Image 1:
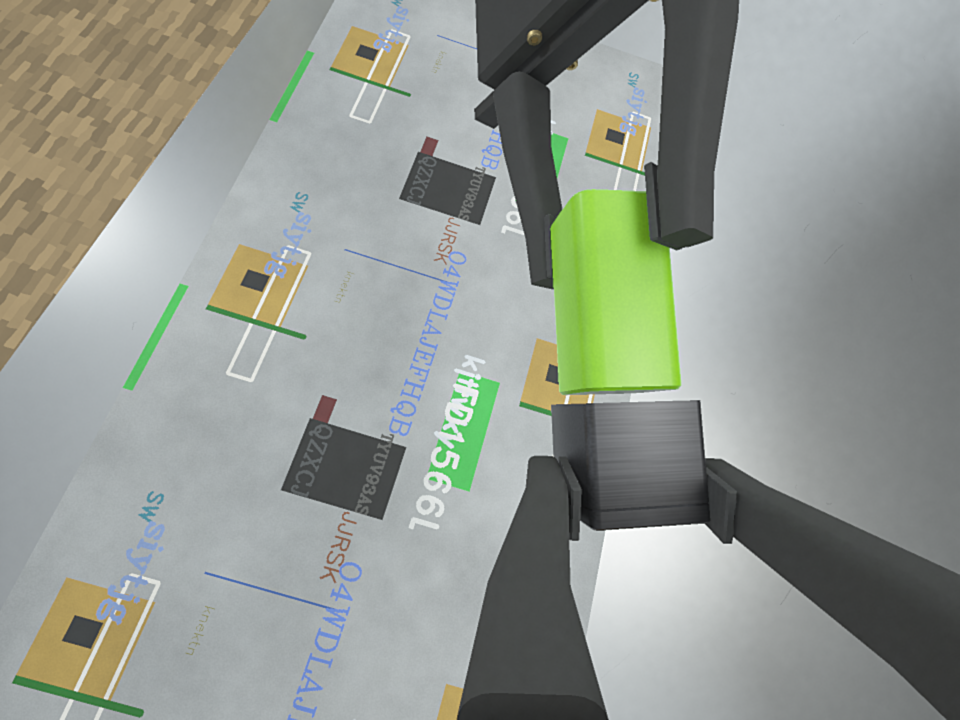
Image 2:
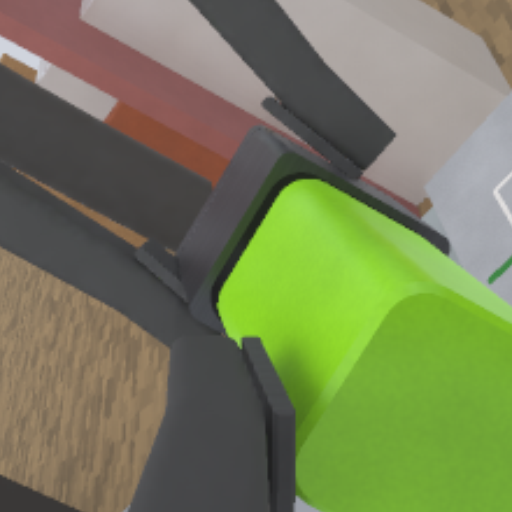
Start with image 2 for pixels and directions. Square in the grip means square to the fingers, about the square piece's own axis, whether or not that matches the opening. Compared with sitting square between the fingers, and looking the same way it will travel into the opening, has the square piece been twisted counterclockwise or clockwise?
clockwise
